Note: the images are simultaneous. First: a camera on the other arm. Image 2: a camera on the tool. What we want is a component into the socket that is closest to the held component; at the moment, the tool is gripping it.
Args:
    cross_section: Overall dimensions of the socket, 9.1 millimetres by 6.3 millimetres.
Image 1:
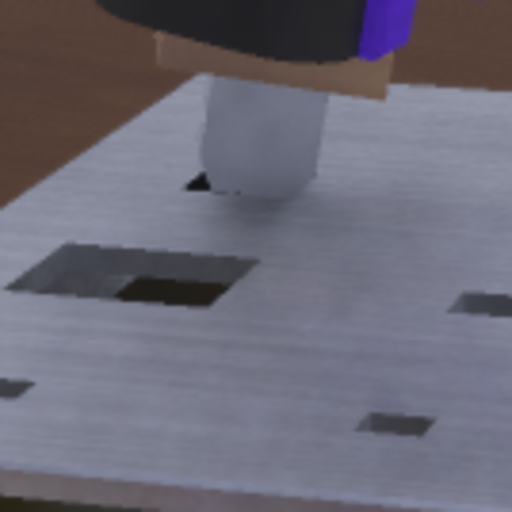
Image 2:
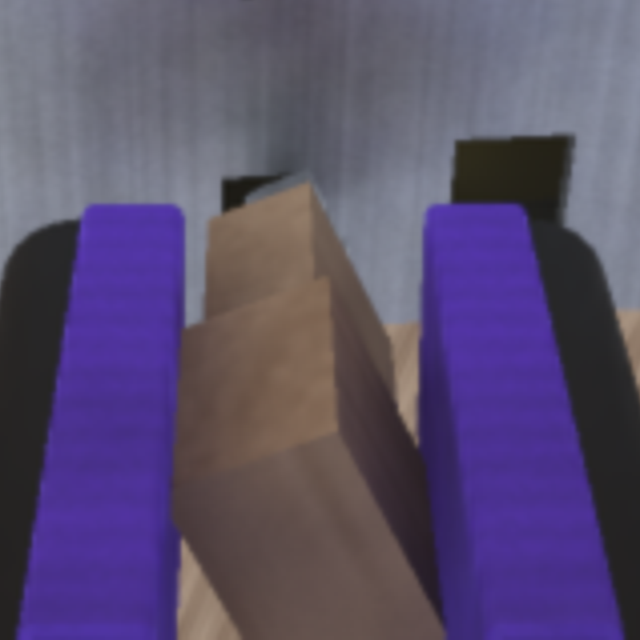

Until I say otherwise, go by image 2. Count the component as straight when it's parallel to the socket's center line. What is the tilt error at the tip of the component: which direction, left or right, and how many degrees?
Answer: Right, 3°
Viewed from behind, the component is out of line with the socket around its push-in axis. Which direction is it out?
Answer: Counterclockwise
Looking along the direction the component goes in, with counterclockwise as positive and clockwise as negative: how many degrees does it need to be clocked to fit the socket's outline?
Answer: -24°
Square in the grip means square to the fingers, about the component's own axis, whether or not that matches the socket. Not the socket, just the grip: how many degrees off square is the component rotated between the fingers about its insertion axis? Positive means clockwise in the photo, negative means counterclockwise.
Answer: -24°
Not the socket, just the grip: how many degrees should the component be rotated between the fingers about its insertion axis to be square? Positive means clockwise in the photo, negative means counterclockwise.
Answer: 24°
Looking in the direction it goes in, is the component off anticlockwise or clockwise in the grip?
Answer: anticlockwise
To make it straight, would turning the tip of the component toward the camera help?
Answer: Yes
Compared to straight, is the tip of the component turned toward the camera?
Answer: No
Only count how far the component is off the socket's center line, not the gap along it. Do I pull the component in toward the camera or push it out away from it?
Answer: Push it out away from the camera, 1 mm.
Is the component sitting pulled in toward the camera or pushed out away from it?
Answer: Pulled in toward the camera, 1 mm.
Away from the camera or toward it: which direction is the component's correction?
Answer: Away from the camera.
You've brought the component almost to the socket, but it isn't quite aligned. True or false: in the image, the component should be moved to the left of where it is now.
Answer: True
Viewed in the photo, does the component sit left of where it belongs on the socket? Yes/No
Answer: No
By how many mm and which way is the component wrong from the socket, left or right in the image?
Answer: 4 mm right
